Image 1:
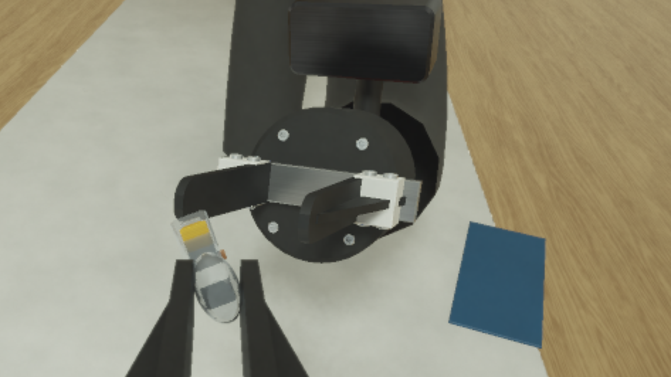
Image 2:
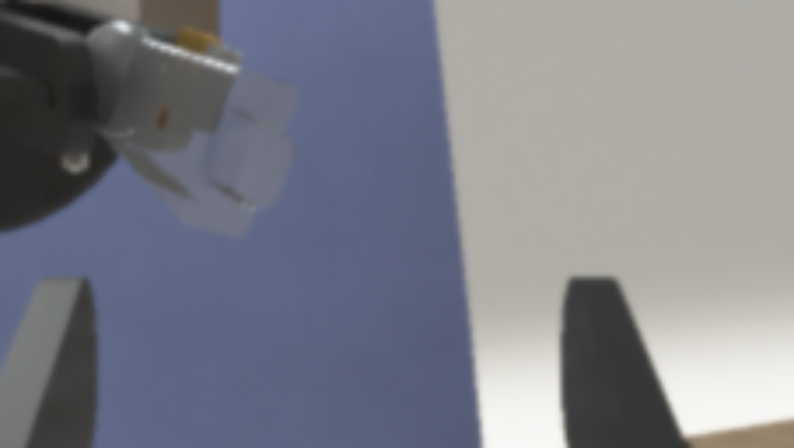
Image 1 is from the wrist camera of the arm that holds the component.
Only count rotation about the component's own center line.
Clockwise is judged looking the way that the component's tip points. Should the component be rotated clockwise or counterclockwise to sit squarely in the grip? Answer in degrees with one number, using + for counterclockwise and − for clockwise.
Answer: -19
